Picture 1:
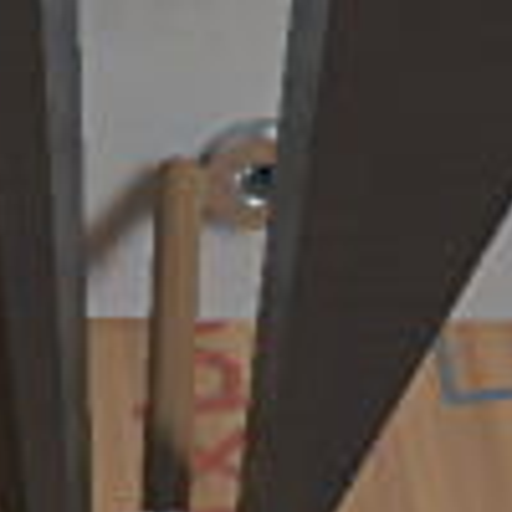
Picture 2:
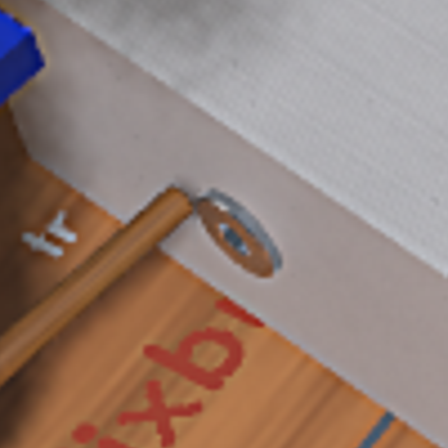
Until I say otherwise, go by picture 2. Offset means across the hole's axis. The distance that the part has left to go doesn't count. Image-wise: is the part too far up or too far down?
Too far up

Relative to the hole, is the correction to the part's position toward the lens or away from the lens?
Toward the lens
